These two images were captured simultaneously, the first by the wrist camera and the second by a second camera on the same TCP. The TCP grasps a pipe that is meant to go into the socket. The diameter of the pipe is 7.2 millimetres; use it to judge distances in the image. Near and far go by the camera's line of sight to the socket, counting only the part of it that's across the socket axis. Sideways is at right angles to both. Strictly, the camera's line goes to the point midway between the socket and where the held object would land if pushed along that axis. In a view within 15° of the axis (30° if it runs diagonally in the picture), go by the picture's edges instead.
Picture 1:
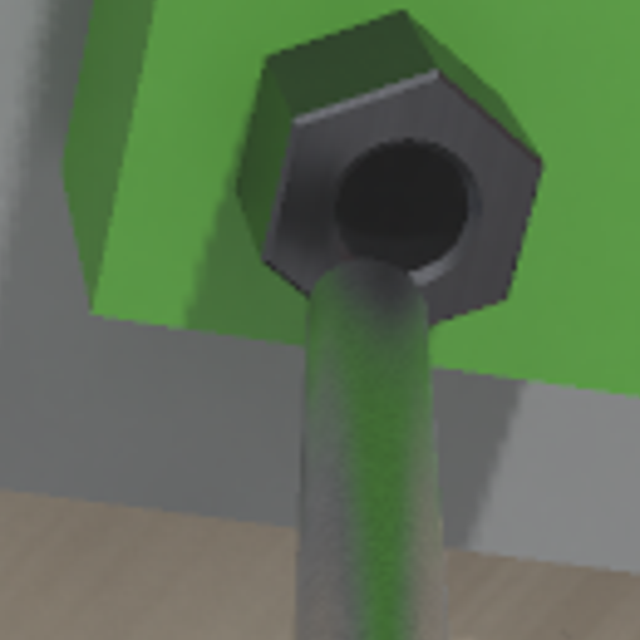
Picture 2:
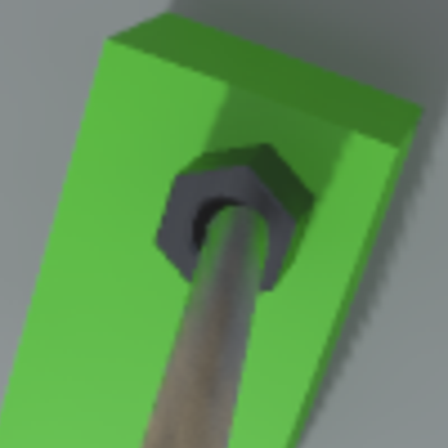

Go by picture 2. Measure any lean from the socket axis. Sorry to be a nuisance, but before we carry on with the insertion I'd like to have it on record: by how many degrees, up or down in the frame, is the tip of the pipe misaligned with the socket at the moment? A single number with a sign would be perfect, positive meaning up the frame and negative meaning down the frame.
+4°

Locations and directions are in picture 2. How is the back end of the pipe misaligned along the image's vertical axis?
Tilted down

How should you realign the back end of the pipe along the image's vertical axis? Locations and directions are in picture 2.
Tilt it up

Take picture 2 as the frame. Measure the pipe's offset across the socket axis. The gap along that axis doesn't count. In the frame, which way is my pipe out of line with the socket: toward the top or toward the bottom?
top

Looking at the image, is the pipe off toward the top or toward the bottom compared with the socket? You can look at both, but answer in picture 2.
It's off toward the top of the image.

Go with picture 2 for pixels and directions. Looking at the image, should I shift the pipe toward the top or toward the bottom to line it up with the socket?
Shift it toward the bottom of the image.

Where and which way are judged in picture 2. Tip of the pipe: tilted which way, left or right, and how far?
9° to the left

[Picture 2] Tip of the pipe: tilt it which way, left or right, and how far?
9° to the right

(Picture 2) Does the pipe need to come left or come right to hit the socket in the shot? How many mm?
Left, 4 mm
